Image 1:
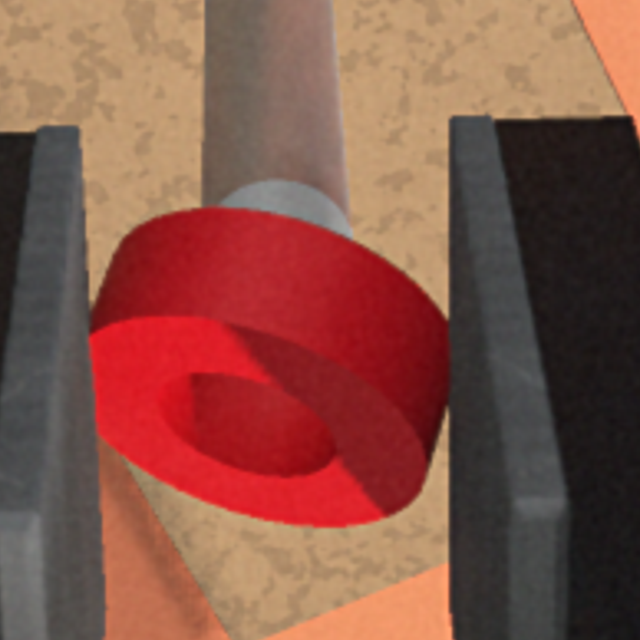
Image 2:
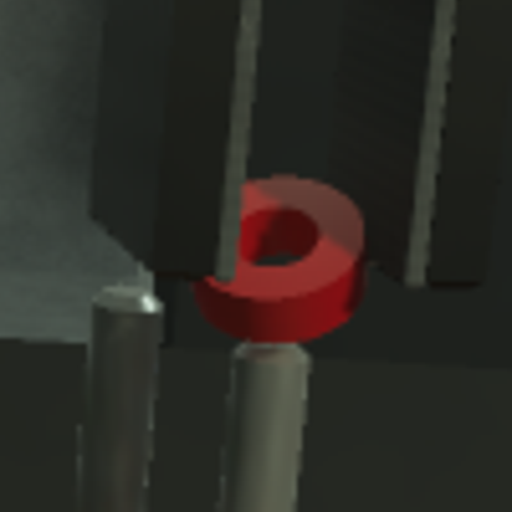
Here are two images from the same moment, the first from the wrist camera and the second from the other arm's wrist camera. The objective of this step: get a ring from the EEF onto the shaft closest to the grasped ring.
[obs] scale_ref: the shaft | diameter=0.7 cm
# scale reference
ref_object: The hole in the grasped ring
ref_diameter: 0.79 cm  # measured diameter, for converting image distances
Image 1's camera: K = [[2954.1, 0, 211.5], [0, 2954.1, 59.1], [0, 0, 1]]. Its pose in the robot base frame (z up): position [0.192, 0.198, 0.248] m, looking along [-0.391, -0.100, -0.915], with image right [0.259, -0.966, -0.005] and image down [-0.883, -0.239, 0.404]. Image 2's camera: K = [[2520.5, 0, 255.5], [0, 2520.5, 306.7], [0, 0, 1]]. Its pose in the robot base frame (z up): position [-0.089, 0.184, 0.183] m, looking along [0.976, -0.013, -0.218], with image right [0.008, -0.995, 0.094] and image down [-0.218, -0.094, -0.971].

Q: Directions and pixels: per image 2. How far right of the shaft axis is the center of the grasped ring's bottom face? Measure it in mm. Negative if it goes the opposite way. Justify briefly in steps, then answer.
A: Leading end at (280, 284), shaft at (272, 342)
Gap along the axis ≈ 5.4 mm
Pushed straight on, it lands at (275, 341)
Its miss has a component of 2.0 px right
Scale that way ≈ 11.06 px/mm
Offset = 2.0 / 11.06 = 0.2 mm
Final answer: 0.2
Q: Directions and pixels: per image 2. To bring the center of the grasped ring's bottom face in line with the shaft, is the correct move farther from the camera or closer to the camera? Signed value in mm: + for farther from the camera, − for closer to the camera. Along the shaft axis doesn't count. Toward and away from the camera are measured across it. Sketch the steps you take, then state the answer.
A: Image 2: leading end at (280, 284), shaft at (272, 342)
Image 1: leading end at (285, 313), shaft at (277, 261)
Let g be the gap along the axis, d the offset away from image 2's camera, and s the offset to the right in image 2
s ≈ 0.2 mm
In image 2 it looks 5.3 mm out along the axis: 0.97 g + 0.23 d = 5.3
In image 1 it looks 2.3 mm out along the axis: 0.47 g - 0.84 d + 0.28 s = 2.3
Solving: g = 5.4 mm, d = 0.3 mm
Final answer: -0.3
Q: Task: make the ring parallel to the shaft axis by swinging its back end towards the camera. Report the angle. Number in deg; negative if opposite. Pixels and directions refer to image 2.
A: -32
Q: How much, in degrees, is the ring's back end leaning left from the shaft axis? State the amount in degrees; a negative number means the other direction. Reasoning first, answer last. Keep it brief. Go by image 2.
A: Leading end at (280, 284)
10 mm back along its center line: (271, 201)
If it were straight, that would be at (291, 174)
The difference has a component of 17.0 px left
At about 11.34 px/mm, that's 17.0 / 11.34 = 1.5 mm
Its back end leans asin(1.5 / 10) = 9° that way, so its leading end points right
Final answer: 9
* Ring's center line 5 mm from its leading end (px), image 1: (251, 409)
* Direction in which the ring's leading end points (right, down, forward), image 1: [0.30, -0.76, 0.58]
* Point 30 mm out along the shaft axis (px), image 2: (305, 11)
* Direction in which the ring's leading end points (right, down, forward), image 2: [0.09, 0.71, 0.70]
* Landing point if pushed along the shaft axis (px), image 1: (283, 256)
